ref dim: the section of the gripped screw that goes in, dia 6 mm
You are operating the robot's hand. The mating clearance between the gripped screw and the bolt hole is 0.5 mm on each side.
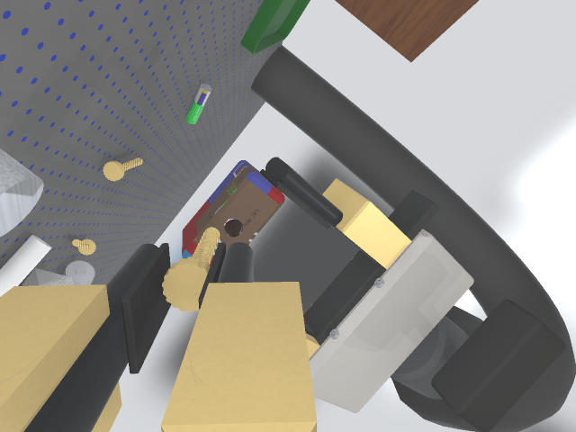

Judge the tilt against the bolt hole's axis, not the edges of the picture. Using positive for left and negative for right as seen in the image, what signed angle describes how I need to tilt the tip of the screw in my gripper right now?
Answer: 11°
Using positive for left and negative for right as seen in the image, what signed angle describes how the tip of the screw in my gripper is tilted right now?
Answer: -11°
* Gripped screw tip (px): (212, 234)
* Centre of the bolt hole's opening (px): (233, 228)
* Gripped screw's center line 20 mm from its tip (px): (203, 254)
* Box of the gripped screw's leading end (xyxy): [204, 227, 219, 241]
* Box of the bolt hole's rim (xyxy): [224, 219, 243, 237]
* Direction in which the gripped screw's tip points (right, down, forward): [-0.02, -0.27, 0.96]
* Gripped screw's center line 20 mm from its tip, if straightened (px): (216, 254)
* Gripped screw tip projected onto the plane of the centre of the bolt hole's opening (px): (211, 232)
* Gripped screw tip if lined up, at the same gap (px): (234, 229)
